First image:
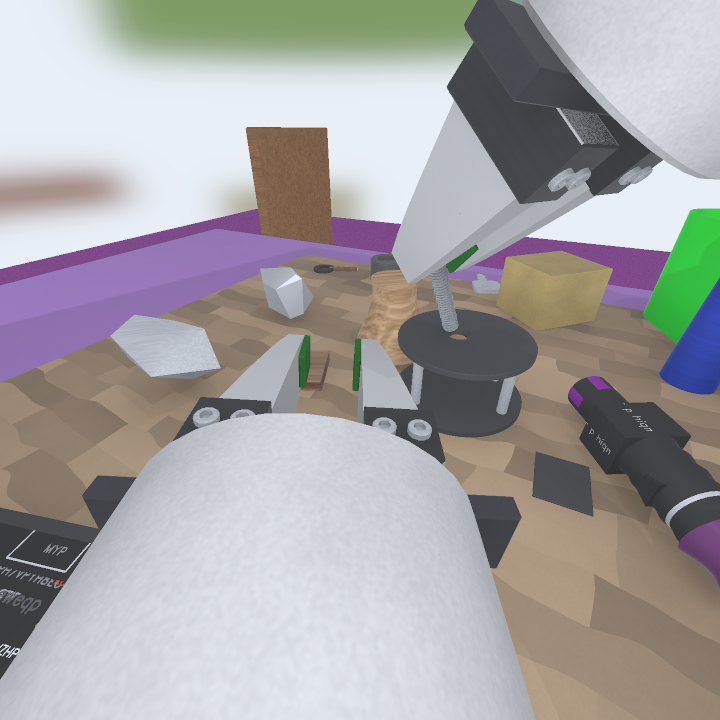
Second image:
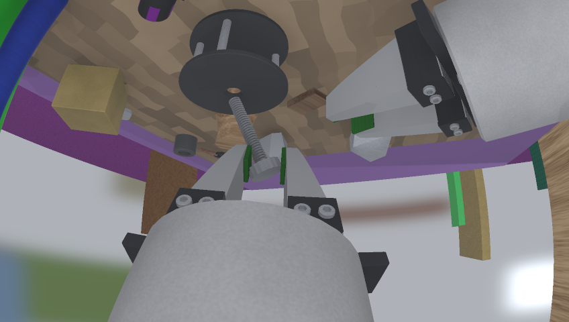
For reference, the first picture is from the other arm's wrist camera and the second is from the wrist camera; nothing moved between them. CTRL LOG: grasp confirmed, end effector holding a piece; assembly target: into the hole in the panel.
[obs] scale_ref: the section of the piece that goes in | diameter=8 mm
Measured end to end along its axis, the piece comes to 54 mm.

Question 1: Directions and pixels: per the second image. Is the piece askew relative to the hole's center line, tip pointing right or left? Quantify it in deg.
25° left

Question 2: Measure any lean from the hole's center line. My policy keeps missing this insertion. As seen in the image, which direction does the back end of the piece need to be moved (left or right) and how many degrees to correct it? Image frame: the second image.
Left, 25 degrees

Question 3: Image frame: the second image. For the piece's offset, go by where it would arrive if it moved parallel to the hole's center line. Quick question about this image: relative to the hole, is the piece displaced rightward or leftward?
It's displaced rightward.

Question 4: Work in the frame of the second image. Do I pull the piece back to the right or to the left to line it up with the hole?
left

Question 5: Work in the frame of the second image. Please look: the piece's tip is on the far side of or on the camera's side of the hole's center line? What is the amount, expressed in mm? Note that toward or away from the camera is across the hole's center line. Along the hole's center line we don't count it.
5.8 mm to the far side

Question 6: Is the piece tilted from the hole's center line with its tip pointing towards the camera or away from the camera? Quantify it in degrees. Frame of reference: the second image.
7° away
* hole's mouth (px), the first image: (459, 333)
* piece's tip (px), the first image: (450, 326)
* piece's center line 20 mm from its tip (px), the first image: (444, 298)
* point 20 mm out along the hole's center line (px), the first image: (464, 296)
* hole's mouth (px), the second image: (233, 93)
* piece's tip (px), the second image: (234, 100)
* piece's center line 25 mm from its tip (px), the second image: (248, 132)
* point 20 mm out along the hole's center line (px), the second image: (230, 121)
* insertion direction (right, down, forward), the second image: [0.01, -0.95, 0.30]
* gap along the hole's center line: 1.7 mm
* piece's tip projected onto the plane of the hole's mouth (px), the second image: (234, 98)
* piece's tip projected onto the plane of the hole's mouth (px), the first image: (450, 329)

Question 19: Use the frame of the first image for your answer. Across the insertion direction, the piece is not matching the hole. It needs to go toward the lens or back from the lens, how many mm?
Toward the lens, 3.6 mm.

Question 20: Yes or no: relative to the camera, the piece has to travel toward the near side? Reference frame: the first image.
Yes
